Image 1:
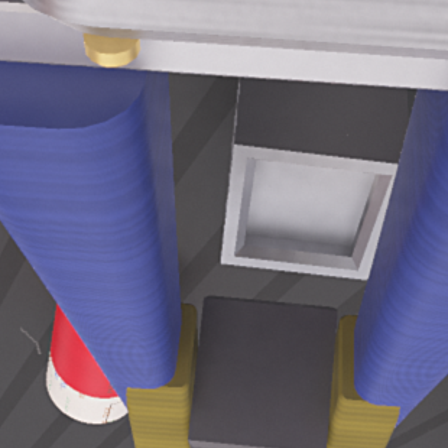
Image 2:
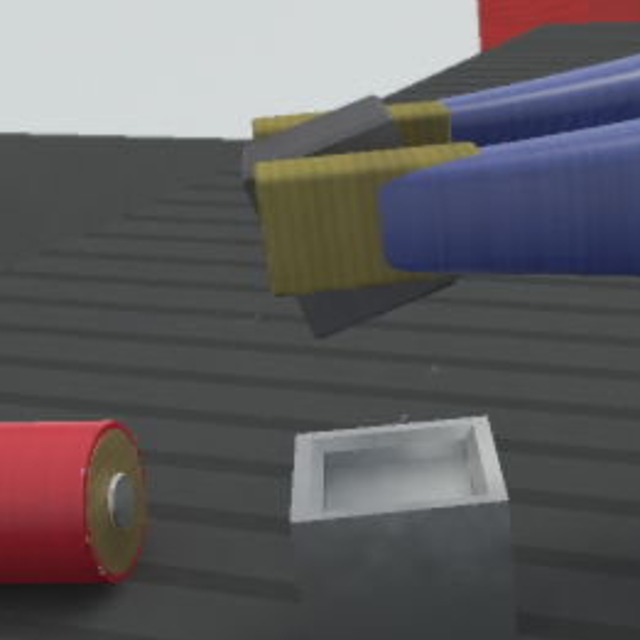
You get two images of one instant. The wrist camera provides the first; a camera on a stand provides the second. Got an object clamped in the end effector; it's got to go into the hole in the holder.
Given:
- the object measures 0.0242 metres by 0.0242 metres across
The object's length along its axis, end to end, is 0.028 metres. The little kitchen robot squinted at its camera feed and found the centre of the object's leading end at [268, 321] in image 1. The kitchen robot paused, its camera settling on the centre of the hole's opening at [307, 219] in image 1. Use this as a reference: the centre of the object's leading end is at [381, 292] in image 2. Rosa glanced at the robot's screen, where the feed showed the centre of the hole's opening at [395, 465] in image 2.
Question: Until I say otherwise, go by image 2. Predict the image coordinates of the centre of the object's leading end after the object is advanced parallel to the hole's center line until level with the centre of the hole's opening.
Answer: [398, 447]
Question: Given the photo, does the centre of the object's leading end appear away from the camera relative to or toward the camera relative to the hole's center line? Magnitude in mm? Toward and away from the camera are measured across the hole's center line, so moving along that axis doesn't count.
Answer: 7.1 mm away
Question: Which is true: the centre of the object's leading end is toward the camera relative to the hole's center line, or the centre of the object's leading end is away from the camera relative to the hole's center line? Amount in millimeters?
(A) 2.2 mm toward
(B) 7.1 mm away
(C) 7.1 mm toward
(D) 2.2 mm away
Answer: B
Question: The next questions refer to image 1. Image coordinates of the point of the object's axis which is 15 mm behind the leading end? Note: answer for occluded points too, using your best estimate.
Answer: [261, 395]
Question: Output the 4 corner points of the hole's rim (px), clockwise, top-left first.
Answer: [256, 166], [379, 181], [351, 264], [243, 251]
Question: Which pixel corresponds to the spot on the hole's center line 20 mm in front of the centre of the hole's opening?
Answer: [304, 294]
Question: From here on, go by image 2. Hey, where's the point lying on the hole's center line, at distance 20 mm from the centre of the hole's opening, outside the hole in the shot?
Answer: [384, 354]
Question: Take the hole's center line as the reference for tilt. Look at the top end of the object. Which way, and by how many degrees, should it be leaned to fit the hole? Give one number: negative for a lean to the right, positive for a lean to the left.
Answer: -17°
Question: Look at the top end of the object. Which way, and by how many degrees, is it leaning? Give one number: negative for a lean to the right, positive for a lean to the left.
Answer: +17°
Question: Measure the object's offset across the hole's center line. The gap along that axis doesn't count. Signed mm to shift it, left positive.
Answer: 0.7 mm
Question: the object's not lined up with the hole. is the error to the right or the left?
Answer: to the right
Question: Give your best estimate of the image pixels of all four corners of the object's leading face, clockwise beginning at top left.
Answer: [316, 299], [436, 250], [453, 284], [322, 339]
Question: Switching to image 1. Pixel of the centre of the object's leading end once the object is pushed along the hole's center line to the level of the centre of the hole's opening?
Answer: [274, 213]
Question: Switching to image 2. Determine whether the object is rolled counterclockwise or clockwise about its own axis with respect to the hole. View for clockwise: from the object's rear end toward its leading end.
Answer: counterclockwise
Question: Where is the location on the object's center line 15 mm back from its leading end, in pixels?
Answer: [345, 208]
